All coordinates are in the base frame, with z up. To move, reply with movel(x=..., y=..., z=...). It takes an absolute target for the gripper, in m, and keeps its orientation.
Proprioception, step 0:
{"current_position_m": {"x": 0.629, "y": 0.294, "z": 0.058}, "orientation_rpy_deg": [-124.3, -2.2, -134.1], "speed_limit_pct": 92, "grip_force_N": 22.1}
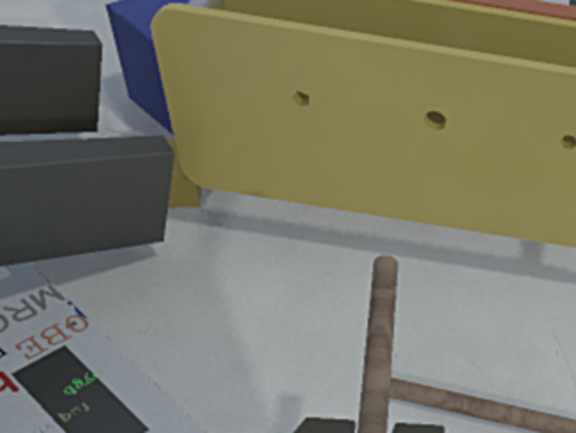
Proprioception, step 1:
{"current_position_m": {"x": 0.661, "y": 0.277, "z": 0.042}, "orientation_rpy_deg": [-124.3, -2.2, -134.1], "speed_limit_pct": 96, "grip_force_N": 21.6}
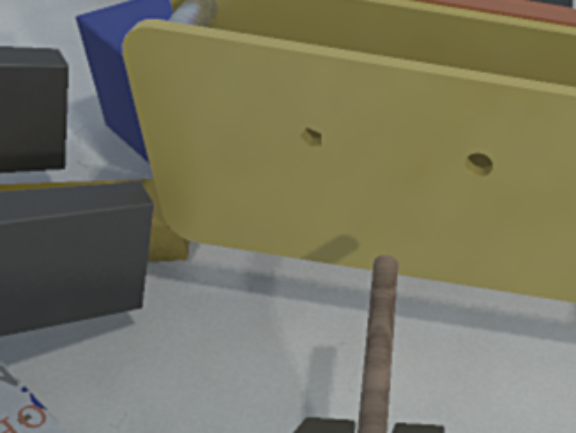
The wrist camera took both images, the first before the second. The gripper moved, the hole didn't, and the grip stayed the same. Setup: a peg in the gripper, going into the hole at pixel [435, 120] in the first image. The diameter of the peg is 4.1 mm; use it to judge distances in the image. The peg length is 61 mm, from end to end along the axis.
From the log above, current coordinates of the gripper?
{"x": 0.661, "y": 0.277, "z": 0.042}

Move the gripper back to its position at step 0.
movel(x=0.629, y=0.294, z=0.058)
